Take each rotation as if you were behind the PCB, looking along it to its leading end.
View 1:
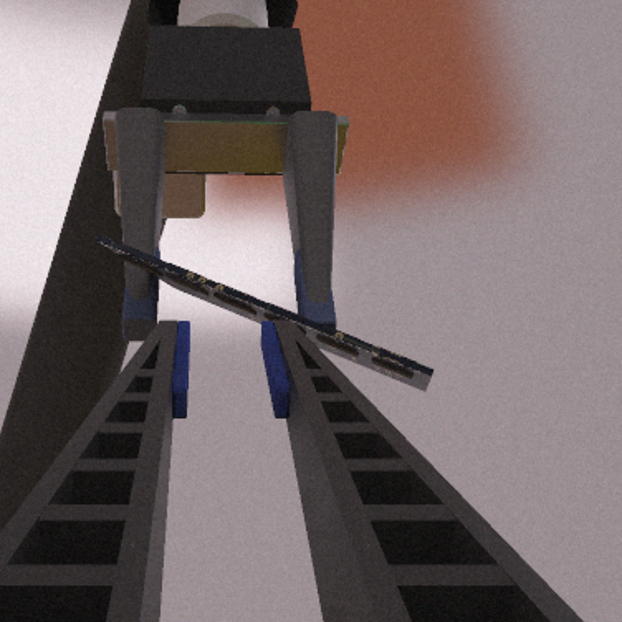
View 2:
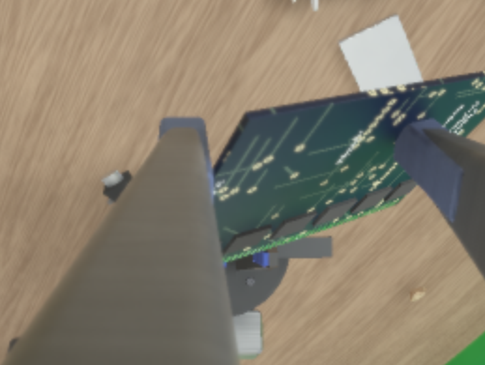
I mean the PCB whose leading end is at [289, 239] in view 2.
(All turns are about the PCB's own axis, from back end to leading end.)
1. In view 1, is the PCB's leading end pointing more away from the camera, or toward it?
toward

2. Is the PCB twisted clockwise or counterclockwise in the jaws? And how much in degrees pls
23° counterclockwise

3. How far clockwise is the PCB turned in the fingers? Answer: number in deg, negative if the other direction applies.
-23
